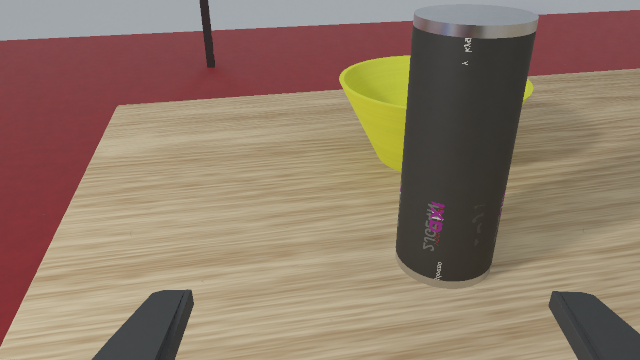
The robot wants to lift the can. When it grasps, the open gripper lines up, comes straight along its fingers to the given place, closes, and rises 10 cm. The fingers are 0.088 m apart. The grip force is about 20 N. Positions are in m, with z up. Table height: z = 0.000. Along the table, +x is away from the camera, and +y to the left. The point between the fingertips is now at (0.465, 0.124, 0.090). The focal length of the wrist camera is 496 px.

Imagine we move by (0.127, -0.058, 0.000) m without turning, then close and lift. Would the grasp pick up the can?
Yes

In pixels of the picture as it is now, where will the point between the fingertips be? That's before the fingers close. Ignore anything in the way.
(468, 113)
